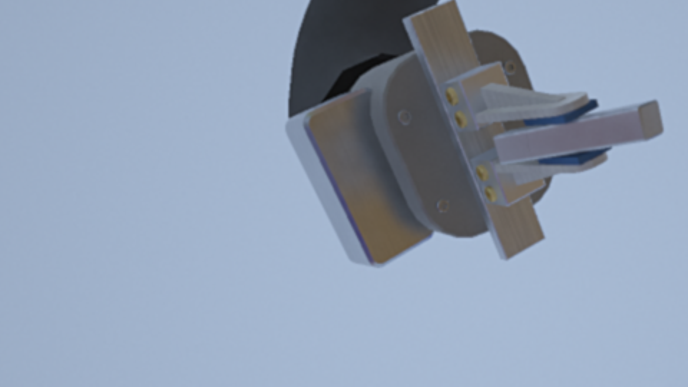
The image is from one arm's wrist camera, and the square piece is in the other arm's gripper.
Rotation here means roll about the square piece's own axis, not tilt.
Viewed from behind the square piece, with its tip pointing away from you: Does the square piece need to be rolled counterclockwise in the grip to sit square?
no
